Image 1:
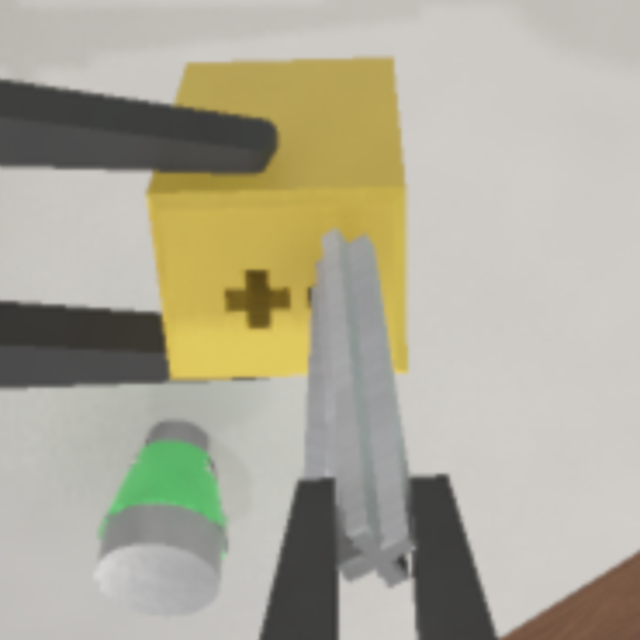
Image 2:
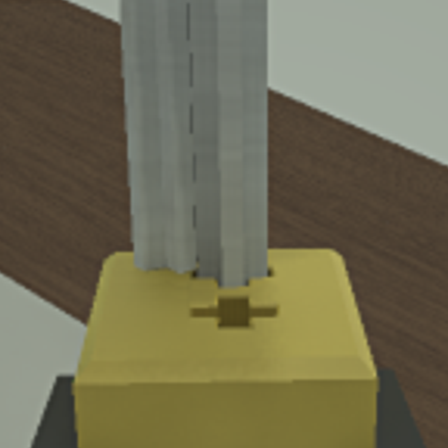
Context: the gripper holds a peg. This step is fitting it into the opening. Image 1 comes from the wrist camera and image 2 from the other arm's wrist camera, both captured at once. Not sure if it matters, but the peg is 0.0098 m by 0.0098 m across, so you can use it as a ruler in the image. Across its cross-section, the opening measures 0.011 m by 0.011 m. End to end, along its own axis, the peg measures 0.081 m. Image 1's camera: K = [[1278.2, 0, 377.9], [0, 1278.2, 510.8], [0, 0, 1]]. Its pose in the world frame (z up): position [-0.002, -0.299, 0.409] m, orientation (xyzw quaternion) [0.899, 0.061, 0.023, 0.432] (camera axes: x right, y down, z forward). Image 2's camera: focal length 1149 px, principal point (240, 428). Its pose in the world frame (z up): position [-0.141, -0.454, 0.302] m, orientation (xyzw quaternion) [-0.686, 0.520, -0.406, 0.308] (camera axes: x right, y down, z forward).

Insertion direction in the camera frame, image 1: [-0.02, -0.60, 0.80]
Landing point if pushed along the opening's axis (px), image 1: (344, 251)
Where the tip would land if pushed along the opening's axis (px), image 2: (170, 270)
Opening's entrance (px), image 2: (234, 310)
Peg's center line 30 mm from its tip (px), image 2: (161, 39)
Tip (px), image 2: (170, 265)
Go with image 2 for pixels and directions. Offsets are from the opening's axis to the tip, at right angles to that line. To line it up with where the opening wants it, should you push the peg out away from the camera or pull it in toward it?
Pull in
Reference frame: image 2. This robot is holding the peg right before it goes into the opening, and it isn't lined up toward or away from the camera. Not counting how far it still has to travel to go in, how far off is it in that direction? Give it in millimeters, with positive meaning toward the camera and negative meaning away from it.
-15.3 mm
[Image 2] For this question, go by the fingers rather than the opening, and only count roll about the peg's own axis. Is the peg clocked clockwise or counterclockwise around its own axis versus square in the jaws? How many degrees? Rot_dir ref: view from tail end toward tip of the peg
Counterclockwise, 29 deg
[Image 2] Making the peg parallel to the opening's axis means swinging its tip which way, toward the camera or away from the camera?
Away
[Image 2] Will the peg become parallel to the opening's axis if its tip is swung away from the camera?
Yes
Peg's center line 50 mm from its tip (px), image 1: (362, 414)
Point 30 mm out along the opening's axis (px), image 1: (247, 393)
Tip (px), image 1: (344, 253)
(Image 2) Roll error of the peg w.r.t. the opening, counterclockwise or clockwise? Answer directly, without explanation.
Counterclockwise
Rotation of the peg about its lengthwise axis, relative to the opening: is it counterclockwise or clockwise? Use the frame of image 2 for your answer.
Counterclockwise
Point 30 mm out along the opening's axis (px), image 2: (230, 68)
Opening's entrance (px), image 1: (257, 300)
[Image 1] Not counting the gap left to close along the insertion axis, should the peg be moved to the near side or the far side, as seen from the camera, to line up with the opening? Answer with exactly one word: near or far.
far
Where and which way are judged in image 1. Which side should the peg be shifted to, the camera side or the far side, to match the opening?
The far side, 10.3 mm.
